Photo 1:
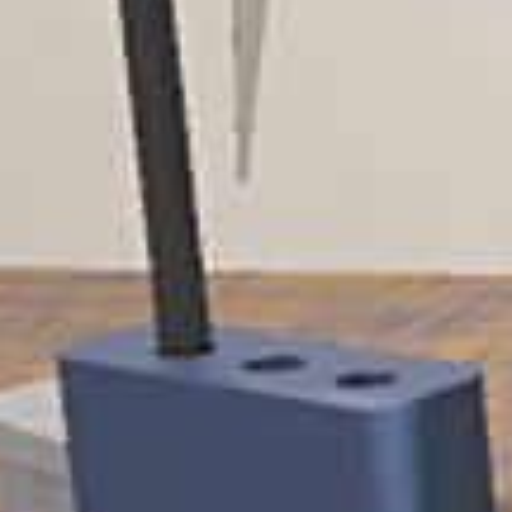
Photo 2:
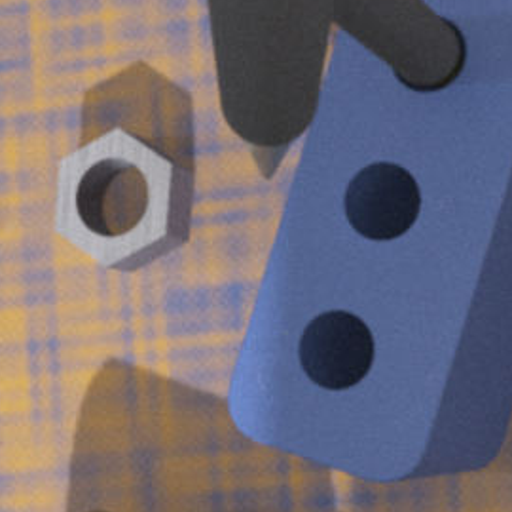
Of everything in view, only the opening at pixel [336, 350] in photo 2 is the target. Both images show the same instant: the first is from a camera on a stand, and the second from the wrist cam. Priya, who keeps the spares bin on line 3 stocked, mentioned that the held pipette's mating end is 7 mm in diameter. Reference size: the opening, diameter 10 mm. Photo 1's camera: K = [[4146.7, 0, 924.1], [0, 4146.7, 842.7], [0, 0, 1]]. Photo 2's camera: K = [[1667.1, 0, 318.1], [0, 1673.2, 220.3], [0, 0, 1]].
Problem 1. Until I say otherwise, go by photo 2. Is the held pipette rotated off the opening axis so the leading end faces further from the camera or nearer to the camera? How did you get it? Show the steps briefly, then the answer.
Leading end at (267, 173)
50 mm back along its center line: (269, 75)
If it were straight, that would be at (66, 87)
The difference has a component of 177.7 px nearer to the camera
At about 11.32 px/mm, that's 177.7 / 11.32 = 15.7 mm
Its back end leans asin(15.7 / 50) = 18° that way, so its leading end points further from the camera
Final answer: further

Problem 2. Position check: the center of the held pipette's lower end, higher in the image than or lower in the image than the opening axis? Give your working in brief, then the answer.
Leading end at (267, 173), opening at (336, 350)
Gap along the axis ≈ 29.6 mm
Pushed straight in, it lands at (344, 206)
Its miss has a component of 140.4 px toward the top of the picture
Scale that way ≈ 7.97 px/mm
Offset = 140.4 / 7.97 = 17.6 mm
Final answer: higher

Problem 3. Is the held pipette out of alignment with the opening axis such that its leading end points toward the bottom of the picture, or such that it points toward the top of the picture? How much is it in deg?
down, 6°

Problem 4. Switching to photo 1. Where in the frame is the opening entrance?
(366, 379)

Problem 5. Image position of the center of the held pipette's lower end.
(242, 183)

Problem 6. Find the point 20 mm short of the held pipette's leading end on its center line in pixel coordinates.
(247, 49)

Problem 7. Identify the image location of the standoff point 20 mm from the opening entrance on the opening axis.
(353, 250)

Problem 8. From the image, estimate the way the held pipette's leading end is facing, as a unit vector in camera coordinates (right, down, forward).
[-0.05, 1.00, 0.05]

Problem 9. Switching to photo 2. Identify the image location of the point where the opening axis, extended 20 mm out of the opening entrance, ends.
(285, 343)

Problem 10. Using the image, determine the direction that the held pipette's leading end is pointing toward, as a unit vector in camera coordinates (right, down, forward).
[-0.03, 0.13, 0.99]

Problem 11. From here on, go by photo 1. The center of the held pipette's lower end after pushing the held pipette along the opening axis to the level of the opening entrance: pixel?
(262, 373)

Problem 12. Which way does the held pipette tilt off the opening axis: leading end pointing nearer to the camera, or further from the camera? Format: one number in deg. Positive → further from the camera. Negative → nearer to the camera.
-18

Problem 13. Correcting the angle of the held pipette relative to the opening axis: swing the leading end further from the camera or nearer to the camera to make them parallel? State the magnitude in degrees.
further, 18°
